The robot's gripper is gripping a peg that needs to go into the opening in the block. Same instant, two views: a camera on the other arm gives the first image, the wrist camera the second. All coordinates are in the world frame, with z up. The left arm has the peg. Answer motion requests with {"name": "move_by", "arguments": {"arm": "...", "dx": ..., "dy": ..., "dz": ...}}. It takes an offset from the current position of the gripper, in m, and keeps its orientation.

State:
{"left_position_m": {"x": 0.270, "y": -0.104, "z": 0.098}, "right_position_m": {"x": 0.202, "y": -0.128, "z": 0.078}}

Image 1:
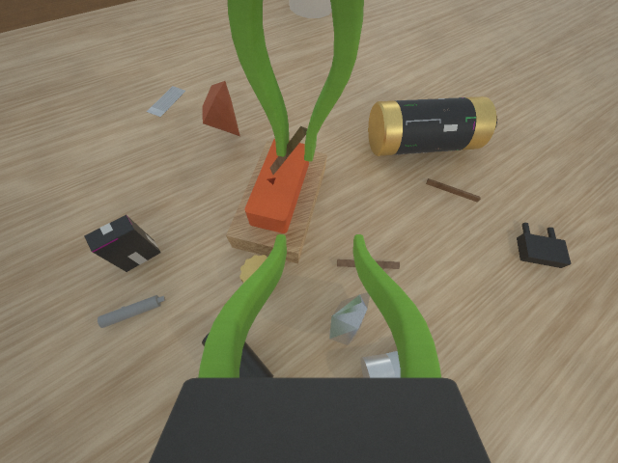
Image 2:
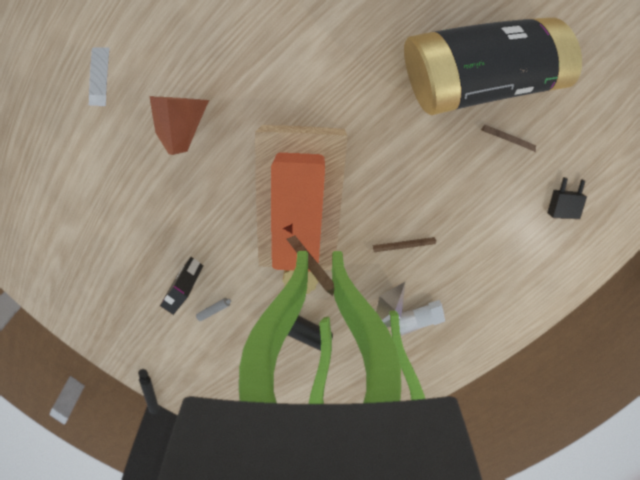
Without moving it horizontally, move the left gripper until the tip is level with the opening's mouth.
{"name": "move_by", "arguments": {"arm": "left", "dx": 0.000, "dy": 0.000, "dz": -0.015}}

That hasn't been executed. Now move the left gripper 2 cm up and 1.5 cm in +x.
{"name": "move_by", "arguments": {"arm": "left", "dx": 0.015, "dy": 0.000, "dz": 0.020}}
